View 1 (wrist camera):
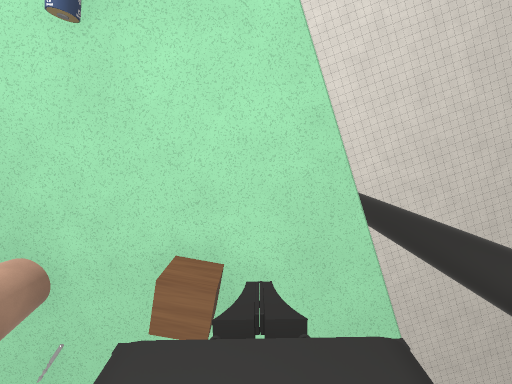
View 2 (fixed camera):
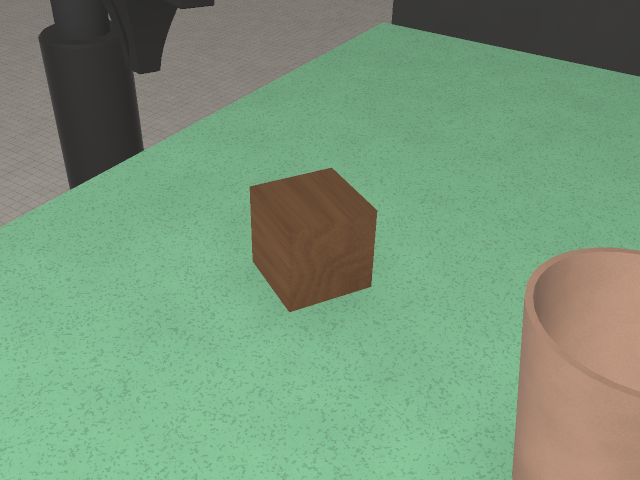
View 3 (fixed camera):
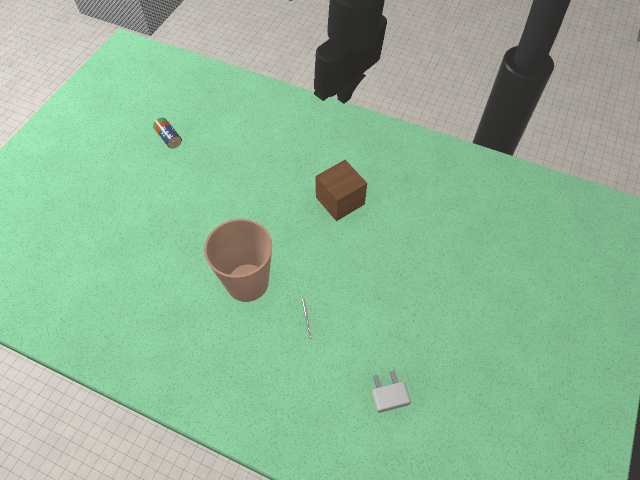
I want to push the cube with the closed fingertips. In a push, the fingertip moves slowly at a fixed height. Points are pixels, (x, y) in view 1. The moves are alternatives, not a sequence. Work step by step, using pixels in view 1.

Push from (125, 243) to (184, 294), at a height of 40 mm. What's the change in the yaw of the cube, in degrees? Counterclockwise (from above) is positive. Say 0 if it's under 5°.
Center of mass: (189, 296)
Looking along the push, its line passes 5 mm left of the center of mass.
Pushing on the left turns it clockwise.
Answer: -22

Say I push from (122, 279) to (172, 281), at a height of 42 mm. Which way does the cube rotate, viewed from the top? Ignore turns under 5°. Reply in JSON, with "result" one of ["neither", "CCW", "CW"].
Center of mass: (189, 296)
Looking along the push, its line passes 23 mm left of the center of mass.
Pushing on the left turns it clockwise.
Answer: {"result": "CW"}
